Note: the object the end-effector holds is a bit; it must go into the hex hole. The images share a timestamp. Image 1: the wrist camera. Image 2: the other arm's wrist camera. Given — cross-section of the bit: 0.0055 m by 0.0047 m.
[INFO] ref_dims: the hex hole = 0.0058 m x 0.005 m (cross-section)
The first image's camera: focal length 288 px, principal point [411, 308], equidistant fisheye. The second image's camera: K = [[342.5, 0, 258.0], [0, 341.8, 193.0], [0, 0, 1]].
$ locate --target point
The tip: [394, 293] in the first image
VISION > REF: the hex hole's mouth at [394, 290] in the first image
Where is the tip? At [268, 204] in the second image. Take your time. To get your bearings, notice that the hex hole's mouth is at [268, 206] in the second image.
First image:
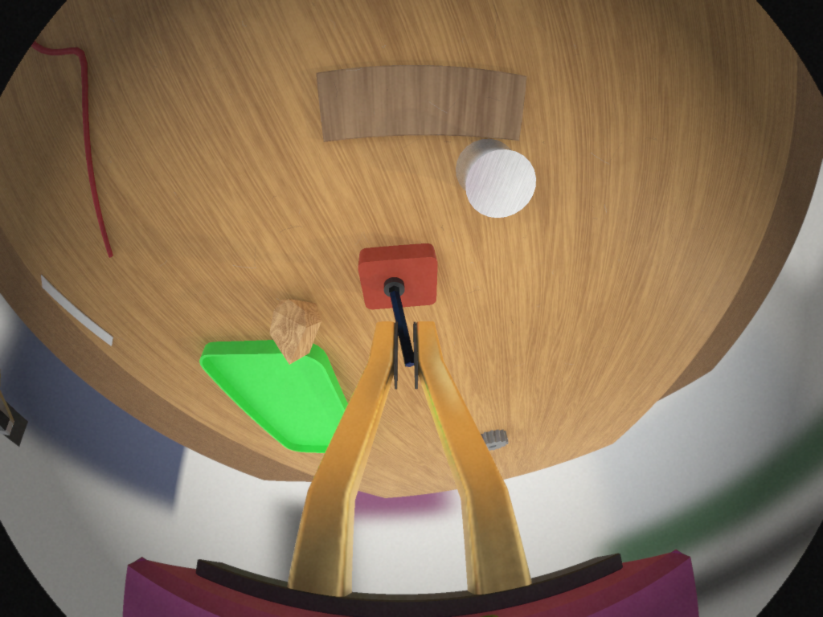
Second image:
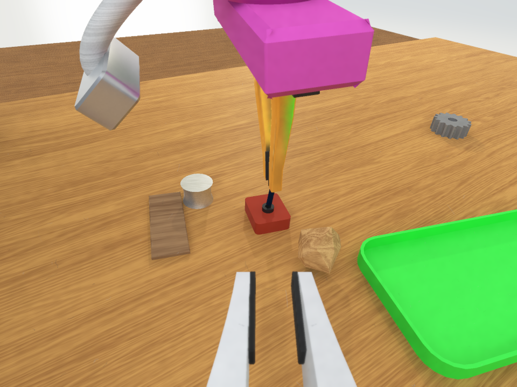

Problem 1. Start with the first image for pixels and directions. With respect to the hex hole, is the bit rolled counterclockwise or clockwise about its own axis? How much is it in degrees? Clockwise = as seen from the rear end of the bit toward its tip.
Unclear from this view: somewhere between 14.0 degrees clockwise and 16.0 degrees counterclockwise. A closer look or another angle would help.

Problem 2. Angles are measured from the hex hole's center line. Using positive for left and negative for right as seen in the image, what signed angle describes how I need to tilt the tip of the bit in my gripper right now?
-7.7°

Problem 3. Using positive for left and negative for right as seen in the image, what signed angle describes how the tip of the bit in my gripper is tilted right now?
7.7°

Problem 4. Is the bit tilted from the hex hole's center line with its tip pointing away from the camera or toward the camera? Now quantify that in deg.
Toward, 11.2 degrees
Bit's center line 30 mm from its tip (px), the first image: [406, 346]
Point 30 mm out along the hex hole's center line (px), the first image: [396, 336]
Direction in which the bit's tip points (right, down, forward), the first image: [-0.21, -0.82, 0.53]
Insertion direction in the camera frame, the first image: [-0.08, -0.71, 0.70]
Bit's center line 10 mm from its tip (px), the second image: [271, 194]
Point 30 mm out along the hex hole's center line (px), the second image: [270, 178]
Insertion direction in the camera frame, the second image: [-0.04, 0.80, 0.60]
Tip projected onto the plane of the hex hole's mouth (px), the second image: [268, 206]
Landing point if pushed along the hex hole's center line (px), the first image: [394, 290]

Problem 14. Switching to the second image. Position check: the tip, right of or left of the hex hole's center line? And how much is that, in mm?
Right, 0.5 mm

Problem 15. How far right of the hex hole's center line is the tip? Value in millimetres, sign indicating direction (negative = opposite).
0.5
